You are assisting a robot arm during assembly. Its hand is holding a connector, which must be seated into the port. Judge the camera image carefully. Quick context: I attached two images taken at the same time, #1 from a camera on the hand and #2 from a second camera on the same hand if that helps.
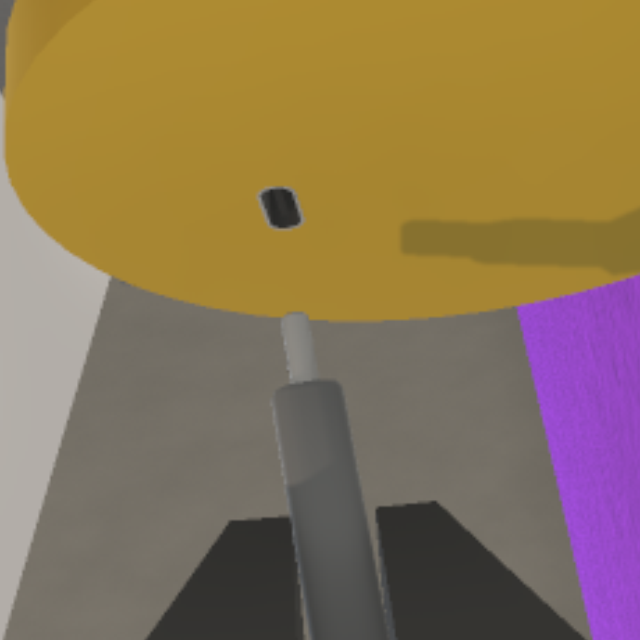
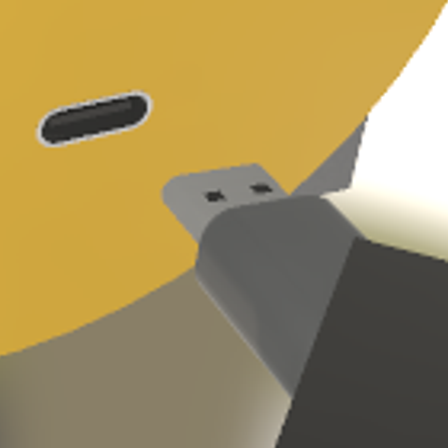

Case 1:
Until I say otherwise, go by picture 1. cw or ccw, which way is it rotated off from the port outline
cw
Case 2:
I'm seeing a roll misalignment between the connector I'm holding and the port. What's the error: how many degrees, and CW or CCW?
5.4° CW
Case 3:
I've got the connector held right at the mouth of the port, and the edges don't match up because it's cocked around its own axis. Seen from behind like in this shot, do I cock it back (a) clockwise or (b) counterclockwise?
b
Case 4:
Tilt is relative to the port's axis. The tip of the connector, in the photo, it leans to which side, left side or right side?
left
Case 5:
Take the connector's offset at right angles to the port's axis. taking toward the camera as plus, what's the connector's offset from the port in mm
-4.8 mm
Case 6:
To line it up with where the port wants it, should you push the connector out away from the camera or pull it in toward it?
Pull in
